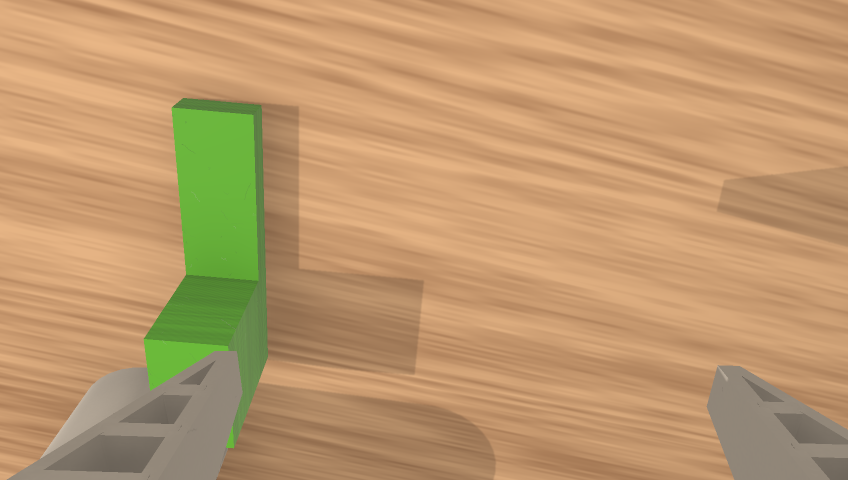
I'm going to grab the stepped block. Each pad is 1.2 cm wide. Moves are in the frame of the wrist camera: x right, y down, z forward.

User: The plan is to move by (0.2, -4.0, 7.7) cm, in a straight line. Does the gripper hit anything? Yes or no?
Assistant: No
